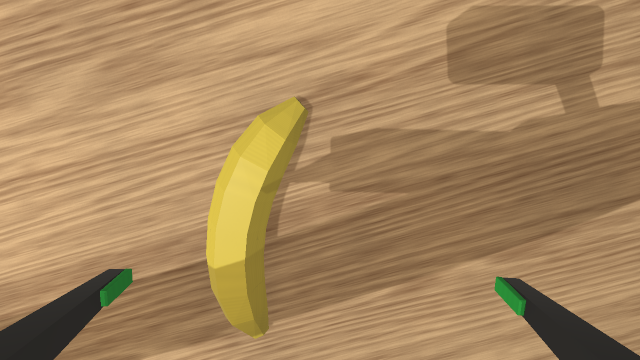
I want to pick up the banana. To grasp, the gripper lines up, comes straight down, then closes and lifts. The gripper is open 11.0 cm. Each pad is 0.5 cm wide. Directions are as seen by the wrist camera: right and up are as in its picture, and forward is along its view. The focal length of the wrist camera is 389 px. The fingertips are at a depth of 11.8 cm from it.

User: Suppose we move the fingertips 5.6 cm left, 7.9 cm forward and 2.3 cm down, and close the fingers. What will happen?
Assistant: The fingers miss it, and close on air.
